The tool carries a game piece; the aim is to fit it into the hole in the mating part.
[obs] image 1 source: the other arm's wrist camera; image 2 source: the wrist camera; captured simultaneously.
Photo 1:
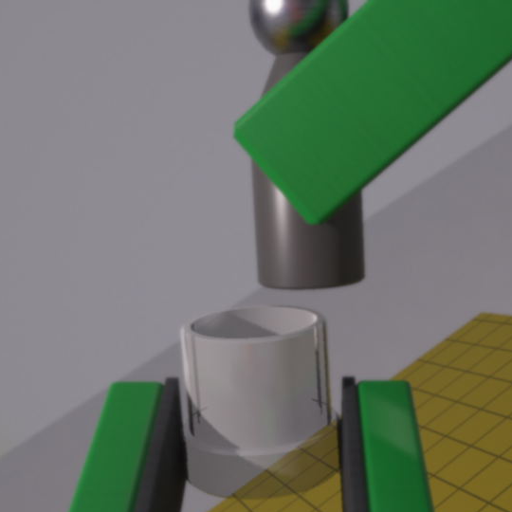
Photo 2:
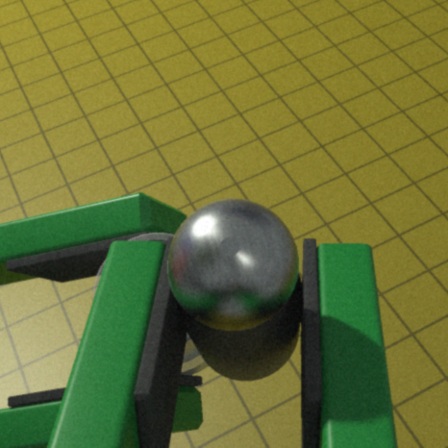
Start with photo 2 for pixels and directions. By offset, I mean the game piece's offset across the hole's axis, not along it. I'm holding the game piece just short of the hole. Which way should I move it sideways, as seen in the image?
Left.
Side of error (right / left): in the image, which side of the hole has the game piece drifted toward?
Right
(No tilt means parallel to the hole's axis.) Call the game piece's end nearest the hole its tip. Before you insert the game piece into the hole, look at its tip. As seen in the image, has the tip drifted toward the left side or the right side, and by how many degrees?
The left side, 3 degrees
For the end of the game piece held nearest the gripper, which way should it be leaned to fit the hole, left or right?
left
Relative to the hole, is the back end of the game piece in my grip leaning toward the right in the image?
Yes
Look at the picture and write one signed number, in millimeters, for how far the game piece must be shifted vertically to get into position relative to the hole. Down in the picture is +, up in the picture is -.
-7 mm
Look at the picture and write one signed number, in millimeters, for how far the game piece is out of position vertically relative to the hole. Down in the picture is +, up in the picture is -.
+7 mm
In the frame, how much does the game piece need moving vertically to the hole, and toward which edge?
7 mm, toward the top edge
